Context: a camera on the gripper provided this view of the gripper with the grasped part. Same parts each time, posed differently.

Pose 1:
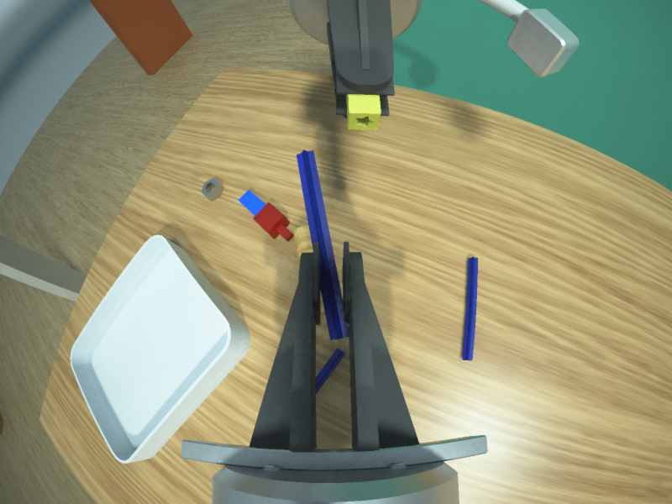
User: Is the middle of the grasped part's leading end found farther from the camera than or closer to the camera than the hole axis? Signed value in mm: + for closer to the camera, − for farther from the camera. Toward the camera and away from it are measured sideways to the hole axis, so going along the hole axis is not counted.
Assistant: -15.2

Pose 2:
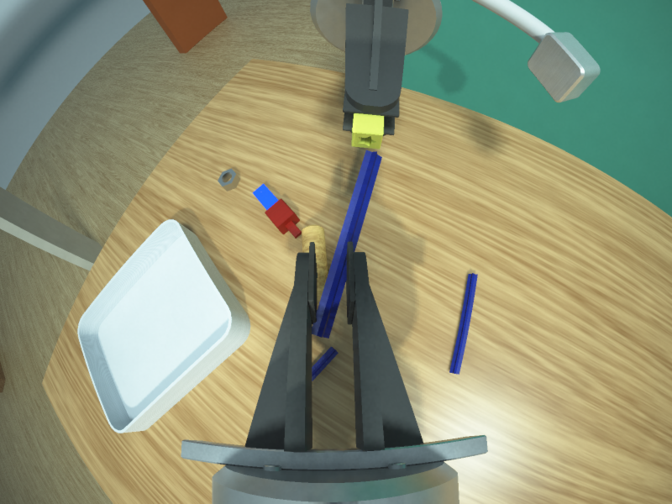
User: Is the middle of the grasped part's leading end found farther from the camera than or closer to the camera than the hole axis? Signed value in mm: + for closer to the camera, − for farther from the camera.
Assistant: -7.0

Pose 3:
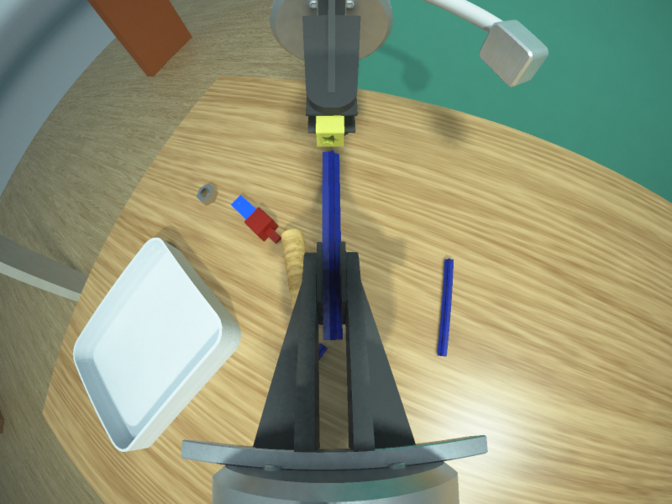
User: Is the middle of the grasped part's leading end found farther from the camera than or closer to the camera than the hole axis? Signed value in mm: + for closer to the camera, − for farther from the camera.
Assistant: 0.0

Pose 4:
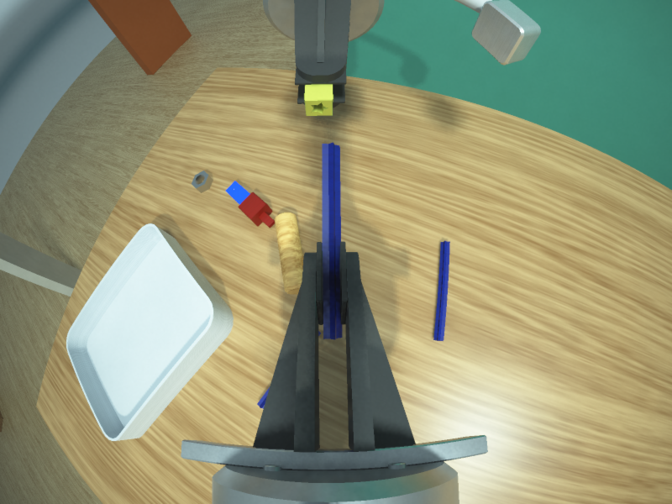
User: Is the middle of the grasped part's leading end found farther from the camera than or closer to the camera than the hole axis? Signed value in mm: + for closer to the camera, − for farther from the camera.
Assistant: 0.5

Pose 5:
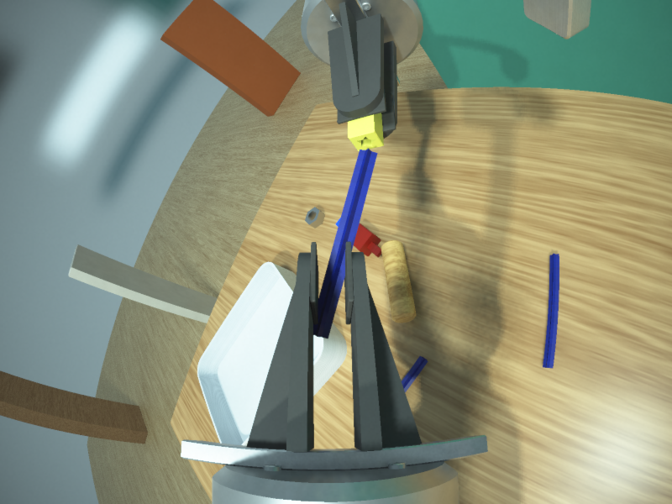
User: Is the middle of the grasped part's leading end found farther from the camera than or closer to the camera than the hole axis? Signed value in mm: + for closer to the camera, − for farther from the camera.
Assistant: 1.9

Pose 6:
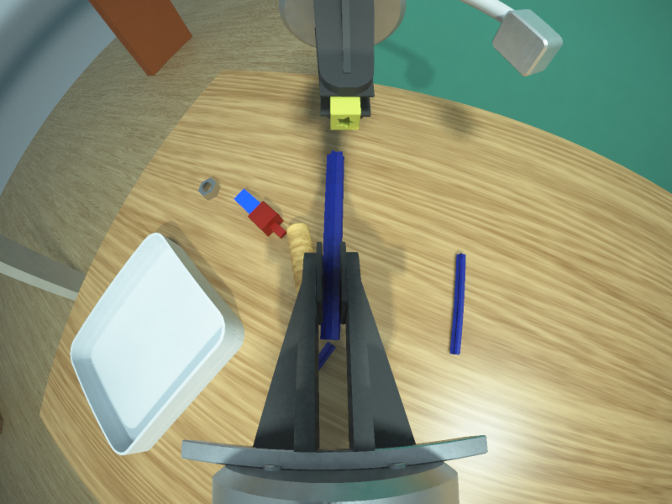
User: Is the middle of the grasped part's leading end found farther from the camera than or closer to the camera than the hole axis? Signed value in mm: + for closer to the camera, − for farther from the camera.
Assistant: -10.7
